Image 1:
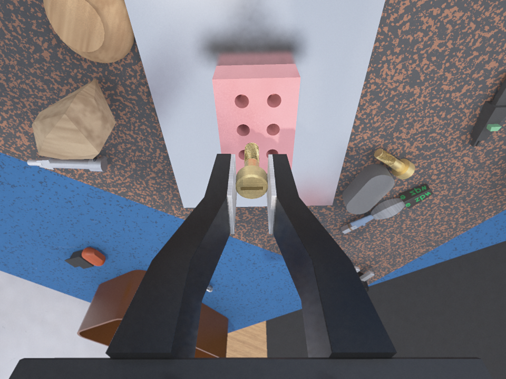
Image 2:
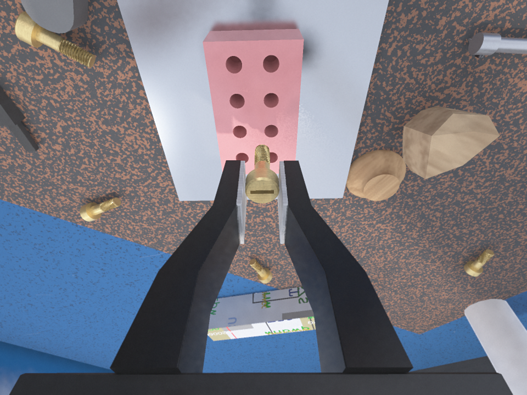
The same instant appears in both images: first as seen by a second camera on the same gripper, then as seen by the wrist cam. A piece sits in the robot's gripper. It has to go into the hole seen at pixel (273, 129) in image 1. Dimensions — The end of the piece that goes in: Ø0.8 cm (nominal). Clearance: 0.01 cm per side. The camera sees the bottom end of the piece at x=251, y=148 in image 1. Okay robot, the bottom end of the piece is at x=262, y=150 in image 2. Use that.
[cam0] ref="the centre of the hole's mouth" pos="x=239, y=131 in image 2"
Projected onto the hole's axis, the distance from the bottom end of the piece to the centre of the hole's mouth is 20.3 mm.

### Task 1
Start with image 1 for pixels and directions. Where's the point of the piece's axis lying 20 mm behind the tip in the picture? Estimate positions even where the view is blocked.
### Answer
x=251, y=170

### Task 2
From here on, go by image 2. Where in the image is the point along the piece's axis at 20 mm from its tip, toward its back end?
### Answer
x=262, y=173

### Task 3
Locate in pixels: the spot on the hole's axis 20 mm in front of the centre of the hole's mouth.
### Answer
x=237, y=150

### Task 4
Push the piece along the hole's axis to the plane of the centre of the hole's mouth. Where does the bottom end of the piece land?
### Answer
x=262, y=131

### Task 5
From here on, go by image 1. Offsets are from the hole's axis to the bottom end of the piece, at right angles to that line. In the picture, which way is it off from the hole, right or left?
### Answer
left

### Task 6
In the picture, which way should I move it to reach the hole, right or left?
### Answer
right

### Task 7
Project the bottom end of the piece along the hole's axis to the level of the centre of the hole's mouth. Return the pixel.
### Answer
x=251, y=130
